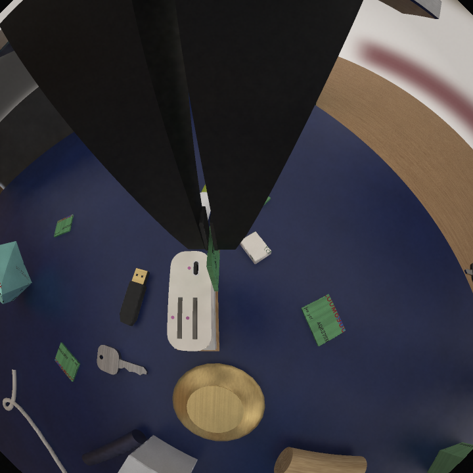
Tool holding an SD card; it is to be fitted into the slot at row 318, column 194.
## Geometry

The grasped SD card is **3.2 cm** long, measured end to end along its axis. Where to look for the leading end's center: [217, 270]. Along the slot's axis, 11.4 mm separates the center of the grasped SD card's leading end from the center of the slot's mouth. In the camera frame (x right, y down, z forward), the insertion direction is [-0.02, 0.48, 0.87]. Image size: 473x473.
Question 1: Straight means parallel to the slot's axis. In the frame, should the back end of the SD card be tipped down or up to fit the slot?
down
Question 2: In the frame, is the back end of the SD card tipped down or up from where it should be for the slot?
up
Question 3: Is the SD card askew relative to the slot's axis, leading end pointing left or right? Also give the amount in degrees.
Right, 1.4°
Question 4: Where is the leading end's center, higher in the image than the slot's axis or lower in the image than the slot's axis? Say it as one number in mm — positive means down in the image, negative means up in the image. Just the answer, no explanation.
-25.8
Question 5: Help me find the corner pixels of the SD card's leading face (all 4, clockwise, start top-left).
[216, 251], [219, 251], [218, 291], [214, 291]
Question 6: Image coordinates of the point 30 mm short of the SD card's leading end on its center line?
[211, 242]
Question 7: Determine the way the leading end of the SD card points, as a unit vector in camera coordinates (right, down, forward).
[0.00, 0.56, 0.83]
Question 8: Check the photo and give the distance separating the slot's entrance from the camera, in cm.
11.8 cm
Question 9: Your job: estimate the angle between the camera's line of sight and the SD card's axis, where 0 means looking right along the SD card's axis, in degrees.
23.6°
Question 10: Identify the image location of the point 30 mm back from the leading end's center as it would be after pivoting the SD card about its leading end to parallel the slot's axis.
[212, 247]
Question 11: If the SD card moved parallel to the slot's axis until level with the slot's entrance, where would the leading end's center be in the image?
[218, 276]
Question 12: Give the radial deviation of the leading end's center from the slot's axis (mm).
28.7 mm
